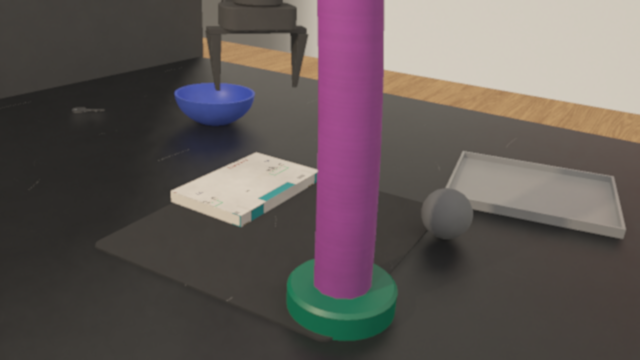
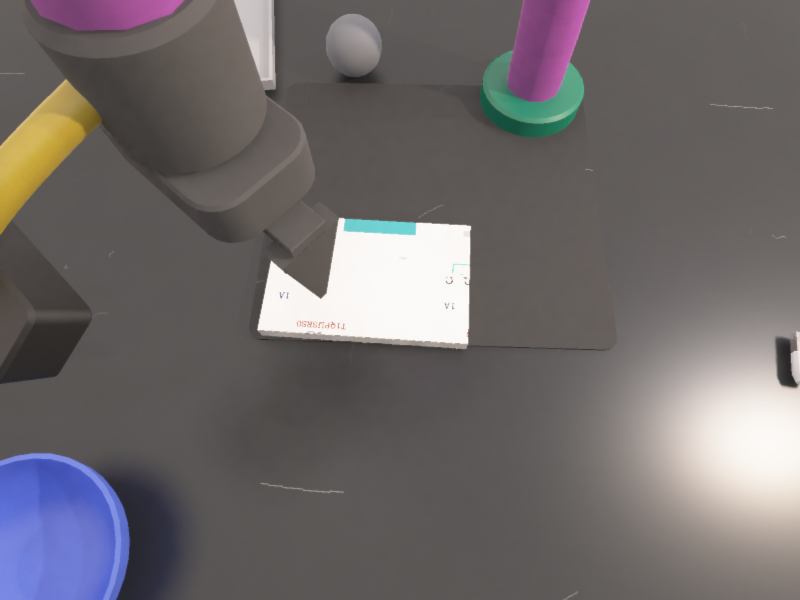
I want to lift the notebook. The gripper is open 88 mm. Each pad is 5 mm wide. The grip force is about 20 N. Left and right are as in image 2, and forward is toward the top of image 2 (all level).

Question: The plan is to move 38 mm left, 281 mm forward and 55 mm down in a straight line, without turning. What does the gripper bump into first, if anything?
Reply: Nothing
